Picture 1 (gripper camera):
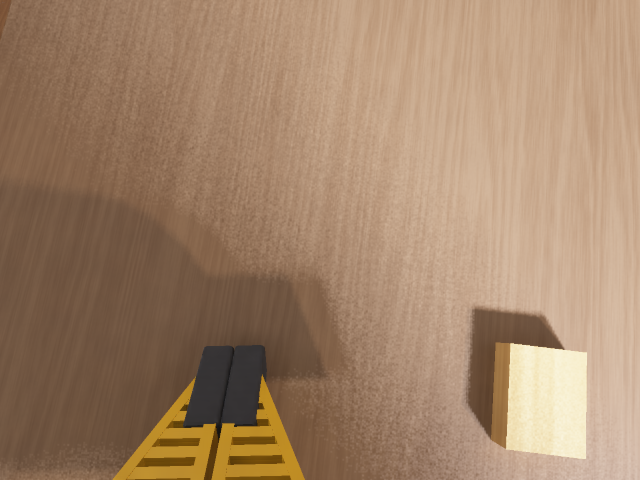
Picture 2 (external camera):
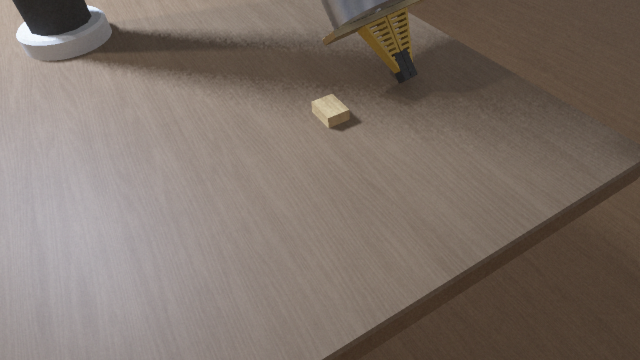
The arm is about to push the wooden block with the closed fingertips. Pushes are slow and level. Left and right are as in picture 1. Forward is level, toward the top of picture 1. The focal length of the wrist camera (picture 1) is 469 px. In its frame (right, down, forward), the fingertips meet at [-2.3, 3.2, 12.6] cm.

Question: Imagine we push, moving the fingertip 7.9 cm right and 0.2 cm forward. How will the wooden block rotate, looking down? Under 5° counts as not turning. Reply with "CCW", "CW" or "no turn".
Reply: CW
